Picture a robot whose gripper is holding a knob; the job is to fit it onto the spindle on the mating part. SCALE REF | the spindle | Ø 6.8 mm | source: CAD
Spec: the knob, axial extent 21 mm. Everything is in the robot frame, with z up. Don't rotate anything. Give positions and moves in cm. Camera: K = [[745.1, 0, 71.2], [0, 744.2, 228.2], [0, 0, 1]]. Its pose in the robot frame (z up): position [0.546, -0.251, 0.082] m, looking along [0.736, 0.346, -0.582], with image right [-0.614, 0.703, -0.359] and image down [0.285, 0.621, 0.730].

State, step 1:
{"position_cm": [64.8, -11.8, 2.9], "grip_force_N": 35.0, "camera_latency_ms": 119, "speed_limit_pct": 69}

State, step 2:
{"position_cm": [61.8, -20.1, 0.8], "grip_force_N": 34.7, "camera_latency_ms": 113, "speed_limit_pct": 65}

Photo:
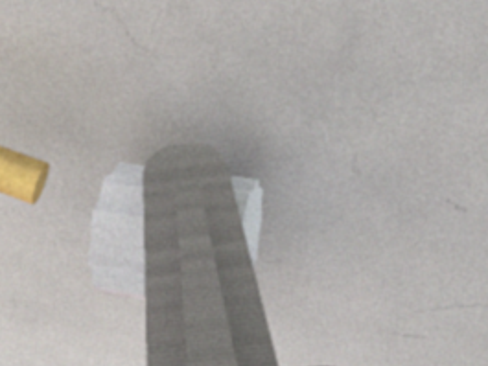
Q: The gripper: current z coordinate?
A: 0.8 cm
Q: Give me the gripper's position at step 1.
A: [64.8, -11.8, 2.9]
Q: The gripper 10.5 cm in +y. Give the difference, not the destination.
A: [0.0, 10.5, 0.0]
